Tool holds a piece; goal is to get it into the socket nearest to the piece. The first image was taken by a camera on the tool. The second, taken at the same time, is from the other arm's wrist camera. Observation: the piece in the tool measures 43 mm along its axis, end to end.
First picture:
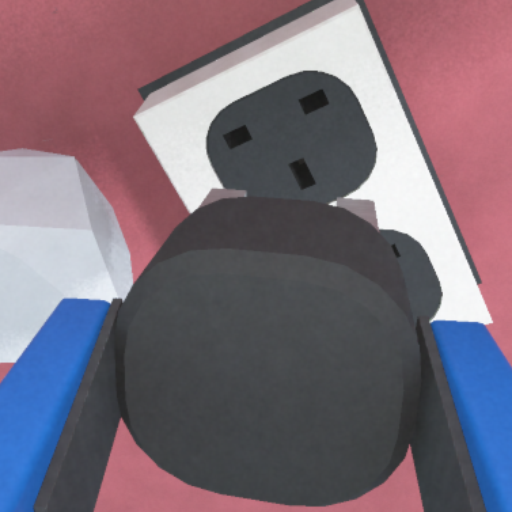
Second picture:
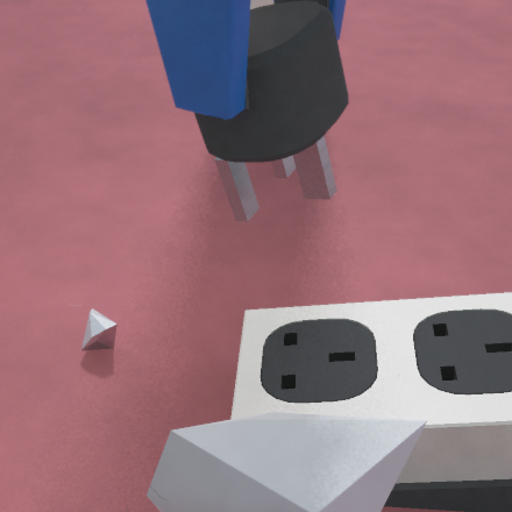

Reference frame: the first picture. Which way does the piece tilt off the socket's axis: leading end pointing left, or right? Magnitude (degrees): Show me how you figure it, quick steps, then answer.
Leading end at (287, 253)
30 mm back along its center line: (269, 338)
If it were straight, that would be at (289, 363)
The difference has a component of 18.9 px left
At about 7.37 px/mm, that's 18.9 / 7.37 = 2.6 mm
Its rear end leans asin(2.6 / 30) = 5° that way, so its leading end points right
Final answer: Right, 5 degrees
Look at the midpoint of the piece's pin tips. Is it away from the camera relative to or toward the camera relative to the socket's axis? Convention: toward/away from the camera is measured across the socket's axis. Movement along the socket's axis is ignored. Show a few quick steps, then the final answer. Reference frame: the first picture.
The first picture: leading end at (287, 253), socket at (290, 150)
The second picture: leading end at (297, 195), socket at (318, 358)
Let g be the gap along the axis, d the offset away from the first picture's camera, and s the offset to the right in the first picture
s ≈ -1.0 mm
In the first picture it looks 18.6 mm out along the axis: 0.35 g + 0.94 d + 0.01 s = 18.6
In the second picture it looks 44.5 mm out along the axis: 0.78 g - 0.29 d + 0.56 s = 44.5
Solving: g = 57.2 mm, d = -1.5 mm
Final answer: Toward
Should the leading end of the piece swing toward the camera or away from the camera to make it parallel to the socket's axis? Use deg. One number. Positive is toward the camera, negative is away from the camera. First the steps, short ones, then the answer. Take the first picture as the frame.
Leading end at (287, 253)
30 mm back along its center line: (269, 338)
If it were straight, that would be at (289, 363)
The difference has a component of 23.6 px toward the camera
At about 5.92 px/mm, that's 23.6 / 5.92 = 4.0 mm
Its rear end leans asin(4.0 / 30) = 8° that way, so its leading end points away from the camera
Final answer: 8
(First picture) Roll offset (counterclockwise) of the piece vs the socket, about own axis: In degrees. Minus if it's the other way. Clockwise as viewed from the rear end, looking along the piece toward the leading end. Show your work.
Across its leading end, its midline runs from (211, 246) to (367, 261)
Matched to the socket, that would run from (219, 280) to (361, 225)
So it's rolled about 28° clockwise
Final answer: -28
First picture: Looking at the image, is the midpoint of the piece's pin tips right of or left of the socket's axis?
Left
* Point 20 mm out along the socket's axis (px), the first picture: (291, 180)
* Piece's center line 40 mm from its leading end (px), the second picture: (255, 43)
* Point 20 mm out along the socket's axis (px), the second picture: (314, 307)
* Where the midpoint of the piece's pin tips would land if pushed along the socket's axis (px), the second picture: (313, 358)
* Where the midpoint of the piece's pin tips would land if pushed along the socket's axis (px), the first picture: (286, 145)
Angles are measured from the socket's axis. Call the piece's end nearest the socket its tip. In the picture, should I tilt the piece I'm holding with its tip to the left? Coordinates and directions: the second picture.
Yes
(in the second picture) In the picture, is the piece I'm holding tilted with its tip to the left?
No
